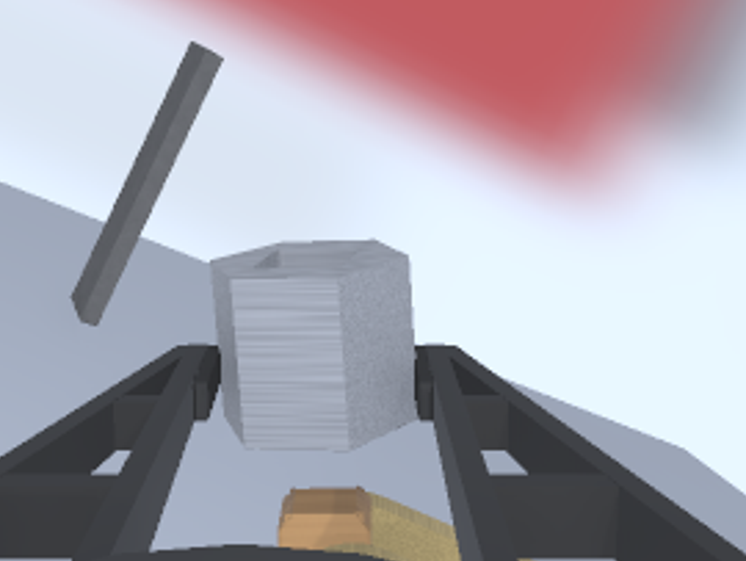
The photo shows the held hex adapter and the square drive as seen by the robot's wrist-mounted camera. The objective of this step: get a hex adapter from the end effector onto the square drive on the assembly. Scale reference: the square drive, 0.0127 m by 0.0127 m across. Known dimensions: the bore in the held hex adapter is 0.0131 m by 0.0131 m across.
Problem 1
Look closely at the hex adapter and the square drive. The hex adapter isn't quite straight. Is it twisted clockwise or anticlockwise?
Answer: clockwise
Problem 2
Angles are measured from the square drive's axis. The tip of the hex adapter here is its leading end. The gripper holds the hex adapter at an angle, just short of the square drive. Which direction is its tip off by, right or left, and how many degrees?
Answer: Right, 2 degrees
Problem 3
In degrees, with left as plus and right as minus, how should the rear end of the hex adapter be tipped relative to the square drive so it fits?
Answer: -2°
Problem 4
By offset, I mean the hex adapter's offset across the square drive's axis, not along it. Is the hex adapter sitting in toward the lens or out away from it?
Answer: out
